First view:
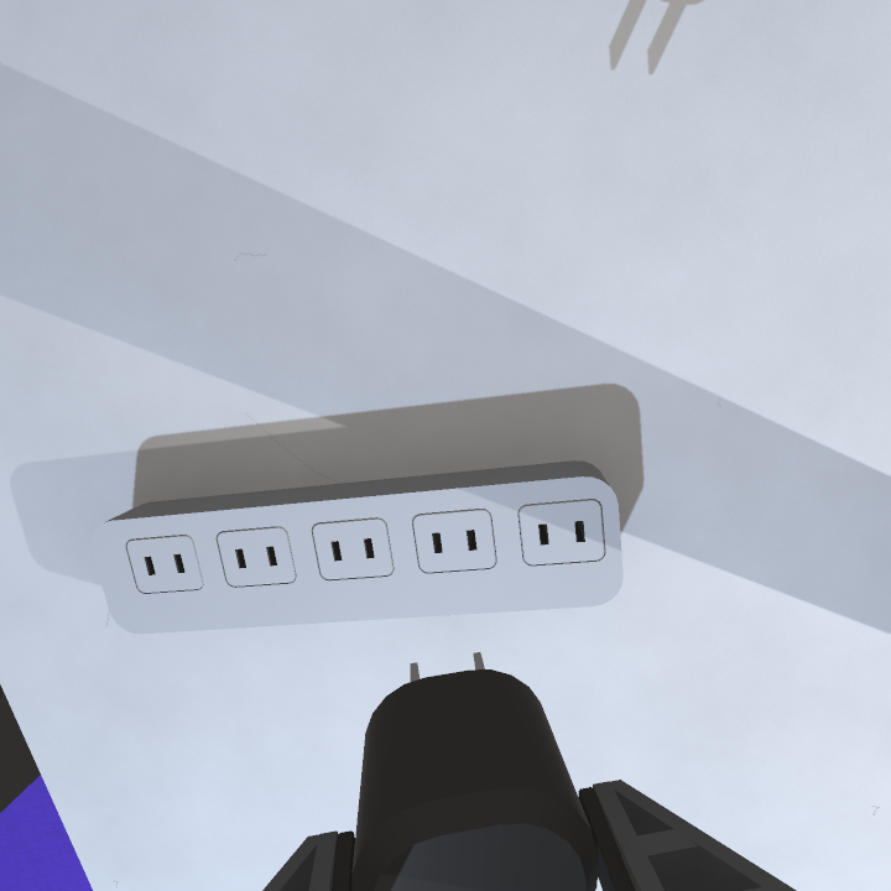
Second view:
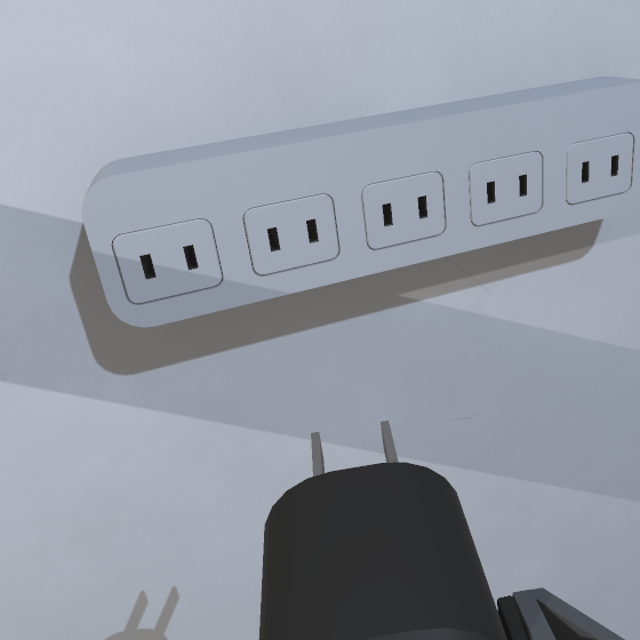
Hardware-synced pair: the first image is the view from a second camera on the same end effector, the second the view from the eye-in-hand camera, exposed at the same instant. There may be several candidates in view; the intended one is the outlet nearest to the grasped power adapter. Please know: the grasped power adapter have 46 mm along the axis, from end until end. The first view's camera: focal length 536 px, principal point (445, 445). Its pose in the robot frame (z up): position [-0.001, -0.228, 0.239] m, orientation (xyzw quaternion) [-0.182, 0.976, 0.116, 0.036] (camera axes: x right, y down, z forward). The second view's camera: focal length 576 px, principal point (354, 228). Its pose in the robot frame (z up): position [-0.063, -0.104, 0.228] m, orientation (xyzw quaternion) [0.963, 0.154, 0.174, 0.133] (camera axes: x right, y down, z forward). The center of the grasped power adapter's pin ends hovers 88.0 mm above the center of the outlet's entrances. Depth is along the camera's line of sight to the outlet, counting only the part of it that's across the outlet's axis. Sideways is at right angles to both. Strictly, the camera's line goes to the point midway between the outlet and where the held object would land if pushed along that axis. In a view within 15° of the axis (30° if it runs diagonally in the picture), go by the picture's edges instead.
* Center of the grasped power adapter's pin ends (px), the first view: (447, 670)
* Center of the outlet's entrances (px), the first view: (454, 541)
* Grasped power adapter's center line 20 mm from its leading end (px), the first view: (457, 742)
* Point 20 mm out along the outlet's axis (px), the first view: (448, 565)
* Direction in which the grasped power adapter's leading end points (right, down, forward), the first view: [-0.08, -0.17, 0.98]
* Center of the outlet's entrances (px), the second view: (293, 235)
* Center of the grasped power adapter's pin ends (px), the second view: (351, 438)
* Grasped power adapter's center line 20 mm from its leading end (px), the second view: (364, 531)
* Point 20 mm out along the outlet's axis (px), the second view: (307, 257)
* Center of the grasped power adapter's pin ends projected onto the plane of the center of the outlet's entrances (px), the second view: (272, 263)
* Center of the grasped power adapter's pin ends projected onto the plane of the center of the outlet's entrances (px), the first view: (473, 519)

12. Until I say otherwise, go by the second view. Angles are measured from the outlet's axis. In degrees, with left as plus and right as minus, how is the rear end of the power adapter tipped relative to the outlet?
+11°

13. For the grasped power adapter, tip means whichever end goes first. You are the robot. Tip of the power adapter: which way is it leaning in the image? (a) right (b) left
a

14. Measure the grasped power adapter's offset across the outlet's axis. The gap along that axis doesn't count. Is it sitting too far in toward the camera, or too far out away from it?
Too far out away from it

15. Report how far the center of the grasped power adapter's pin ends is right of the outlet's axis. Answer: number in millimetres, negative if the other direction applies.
-10.1

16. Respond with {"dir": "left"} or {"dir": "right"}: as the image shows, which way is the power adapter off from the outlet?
{"dir": "left"}

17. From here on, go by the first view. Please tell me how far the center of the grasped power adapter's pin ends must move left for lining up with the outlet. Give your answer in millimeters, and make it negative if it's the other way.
5.2

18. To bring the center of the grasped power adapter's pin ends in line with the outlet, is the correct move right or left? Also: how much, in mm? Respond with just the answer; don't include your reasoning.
5.2 mm left
